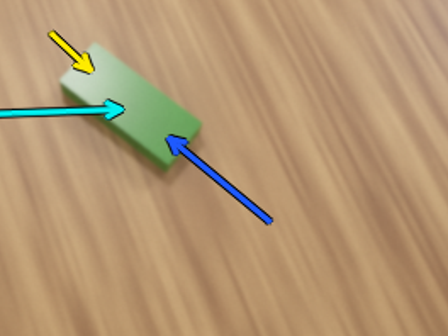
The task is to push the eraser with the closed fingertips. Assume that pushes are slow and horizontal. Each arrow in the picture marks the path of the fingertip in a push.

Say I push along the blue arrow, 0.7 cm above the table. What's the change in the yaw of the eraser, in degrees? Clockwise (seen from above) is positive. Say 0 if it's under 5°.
0
